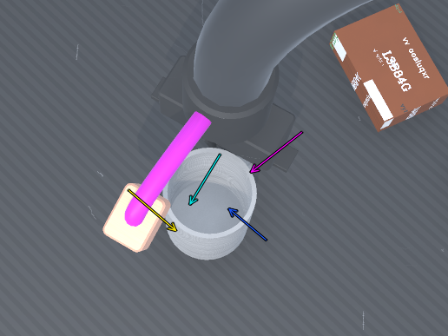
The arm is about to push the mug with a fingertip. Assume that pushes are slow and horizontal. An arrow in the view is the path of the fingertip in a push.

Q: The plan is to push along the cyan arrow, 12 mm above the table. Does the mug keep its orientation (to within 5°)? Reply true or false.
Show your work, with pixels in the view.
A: The push goes from [219, 154] to [190, 203].
In the view, it goes mostly down.
The center of mass is at [213, 202]. Projected to the push's height, it's at [211, 210].
The push's line passes left of the center of mass.
Pushing down, left of the center of mass, turns it counterclockwise.
Answer: false
